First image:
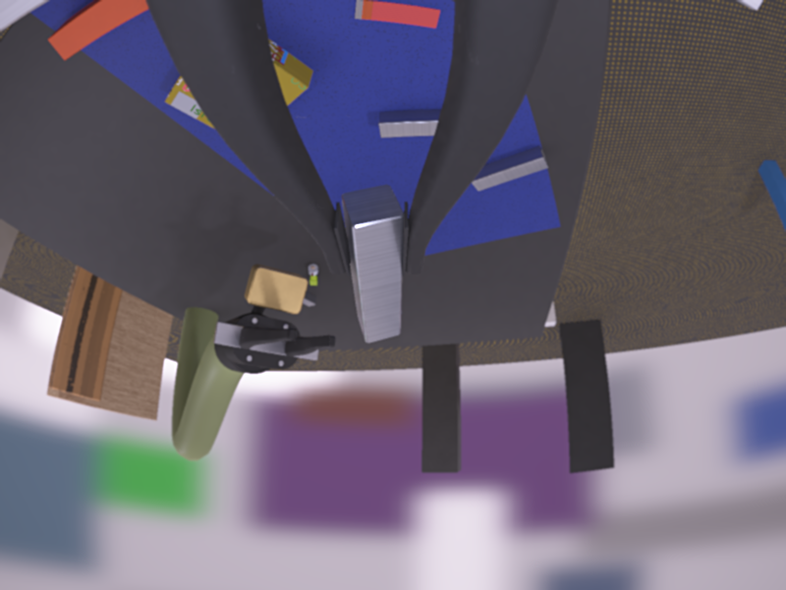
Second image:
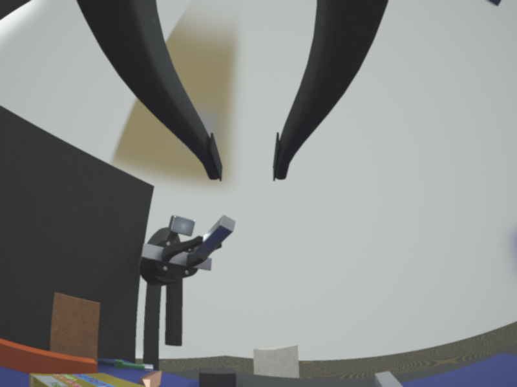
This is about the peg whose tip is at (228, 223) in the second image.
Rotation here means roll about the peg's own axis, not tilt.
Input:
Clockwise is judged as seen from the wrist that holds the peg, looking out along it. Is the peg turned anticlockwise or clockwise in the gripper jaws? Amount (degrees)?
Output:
17 deg anticlockwise
